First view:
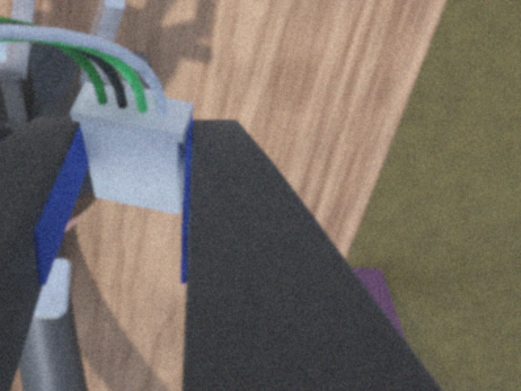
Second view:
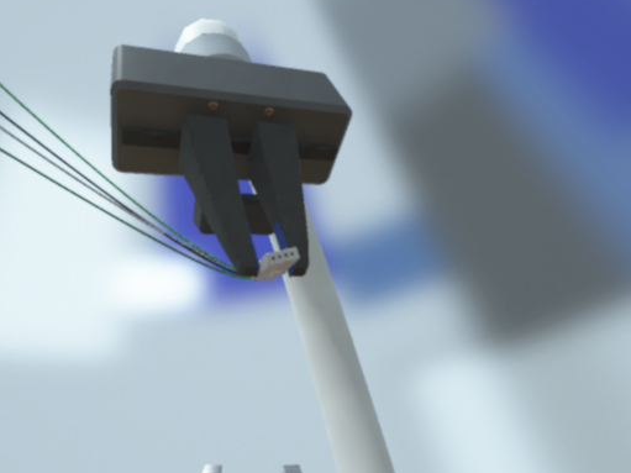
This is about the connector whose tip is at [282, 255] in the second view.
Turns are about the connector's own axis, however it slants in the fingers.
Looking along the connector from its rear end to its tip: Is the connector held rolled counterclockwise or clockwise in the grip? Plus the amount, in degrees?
Clockwise, 13.5 degrees
